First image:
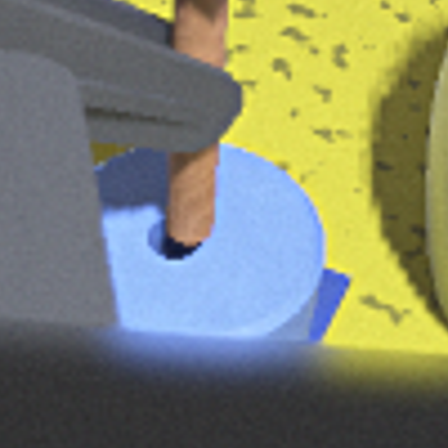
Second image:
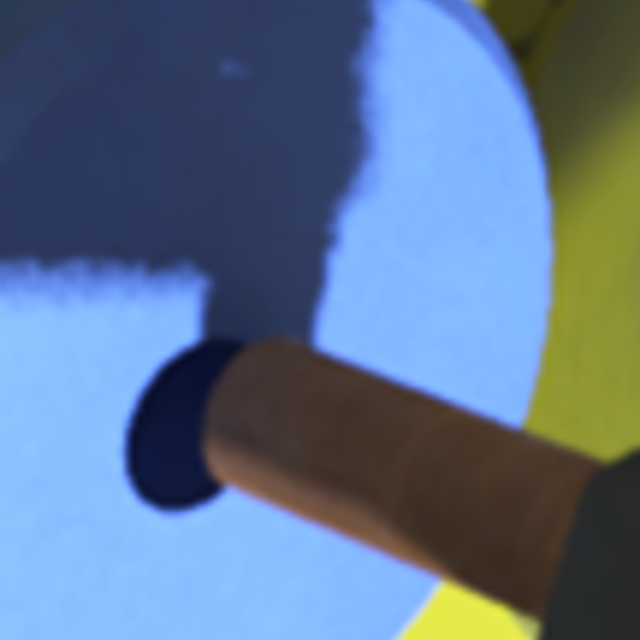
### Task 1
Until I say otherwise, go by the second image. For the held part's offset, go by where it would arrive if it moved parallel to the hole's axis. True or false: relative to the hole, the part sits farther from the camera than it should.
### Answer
True
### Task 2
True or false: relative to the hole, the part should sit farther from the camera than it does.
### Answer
False
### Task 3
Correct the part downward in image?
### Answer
Yes
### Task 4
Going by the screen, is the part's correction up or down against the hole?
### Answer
The correction is down on the screen.
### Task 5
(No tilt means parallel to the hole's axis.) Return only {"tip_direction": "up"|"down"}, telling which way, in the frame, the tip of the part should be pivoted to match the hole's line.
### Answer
{"tip_direction": "up"}
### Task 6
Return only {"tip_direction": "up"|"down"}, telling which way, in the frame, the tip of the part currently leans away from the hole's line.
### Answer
{"tip_direction": "down"}
